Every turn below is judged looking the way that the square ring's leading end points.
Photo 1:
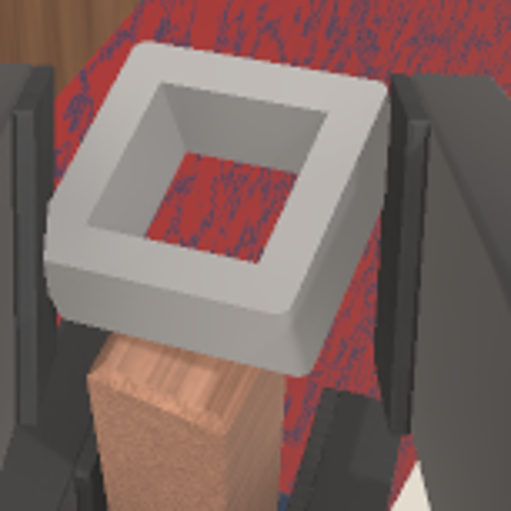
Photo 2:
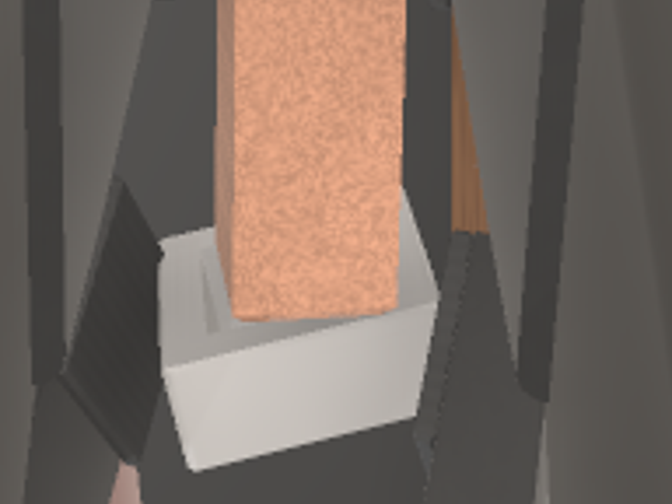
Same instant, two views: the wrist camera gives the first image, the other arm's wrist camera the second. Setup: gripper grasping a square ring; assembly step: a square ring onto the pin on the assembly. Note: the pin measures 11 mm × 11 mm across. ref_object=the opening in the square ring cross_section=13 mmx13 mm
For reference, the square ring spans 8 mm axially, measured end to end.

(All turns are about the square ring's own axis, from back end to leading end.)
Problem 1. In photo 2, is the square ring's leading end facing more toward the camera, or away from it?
toward

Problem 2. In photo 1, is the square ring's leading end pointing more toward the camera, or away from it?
away

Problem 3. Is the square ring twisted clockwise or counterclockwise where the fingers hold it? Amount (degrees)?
22° clockwise

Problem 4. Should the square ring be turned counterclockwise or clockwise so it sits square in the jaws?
counterclockwise
